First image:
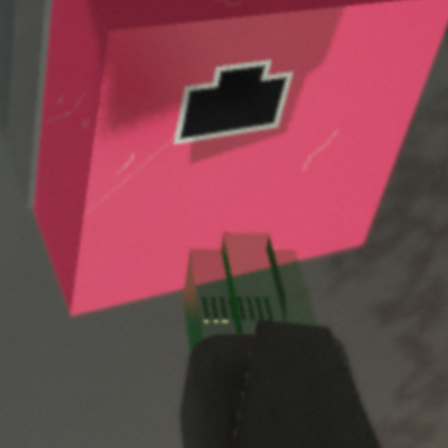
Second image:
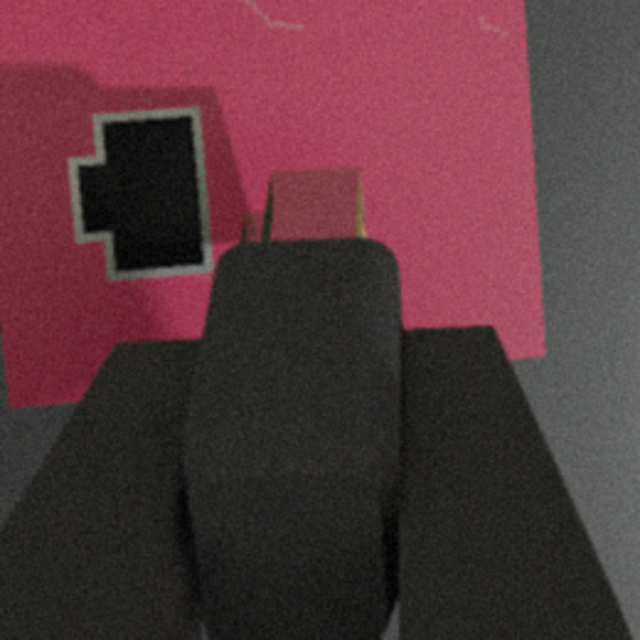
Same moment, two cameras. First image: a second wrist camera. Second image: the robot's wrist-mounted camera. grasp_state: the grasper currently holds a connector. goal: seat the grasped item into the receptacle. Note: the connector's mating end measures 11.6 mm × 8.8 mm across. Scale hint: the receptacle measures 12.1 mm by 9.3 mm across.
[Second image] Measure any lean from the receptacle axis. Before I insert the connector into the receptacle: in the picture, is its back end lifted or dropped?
Dropped
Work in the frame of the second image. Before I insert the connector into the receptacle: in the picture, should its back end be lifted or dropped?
Lifted
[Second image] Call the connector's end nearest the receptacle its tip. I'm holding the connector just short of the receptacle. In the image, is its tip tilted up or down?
Up
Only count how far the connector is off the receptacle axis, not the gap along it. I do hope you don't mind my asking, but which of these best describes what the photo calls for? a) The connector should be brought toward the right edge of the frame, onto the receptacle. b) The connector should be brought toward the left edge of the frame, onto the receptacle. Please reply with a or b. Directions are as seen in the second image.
b
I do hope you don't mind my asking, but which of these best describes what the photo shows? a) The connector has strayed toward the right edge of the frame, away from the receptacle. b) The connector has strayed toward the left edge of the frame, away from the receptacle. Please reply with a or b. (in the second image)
a
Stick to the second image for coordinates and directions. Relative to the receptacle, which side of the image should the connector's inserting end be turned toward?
Left
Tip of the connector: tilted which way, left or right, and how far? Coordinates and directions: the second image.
7° to the right
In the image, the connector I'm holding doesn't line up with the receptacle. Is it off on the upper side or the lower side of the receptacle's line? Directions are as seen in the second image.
lower
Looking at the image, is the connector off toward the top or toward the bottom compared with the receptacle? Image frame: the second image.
It's off toward the bottom of the image.
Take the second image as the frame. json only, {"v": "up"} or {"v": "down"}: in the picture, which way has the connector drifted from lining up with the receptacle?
{"v": "down"}
